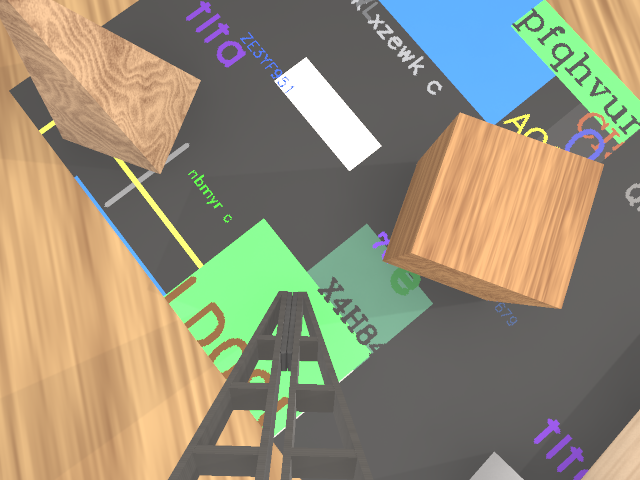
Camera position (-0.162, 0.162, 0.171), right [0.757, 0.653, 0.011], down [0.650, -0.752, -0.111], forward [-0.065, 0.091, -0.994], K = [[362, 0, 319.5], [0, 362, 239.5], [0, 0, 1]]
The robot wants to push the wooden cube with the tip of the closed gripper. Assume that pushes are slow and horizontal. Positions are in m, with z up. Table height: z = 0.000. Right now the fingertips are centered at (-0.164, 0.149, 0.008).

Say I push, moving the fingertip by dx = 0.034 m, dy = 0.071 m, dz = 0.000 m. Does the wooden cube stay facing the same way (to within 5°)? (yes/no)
yes
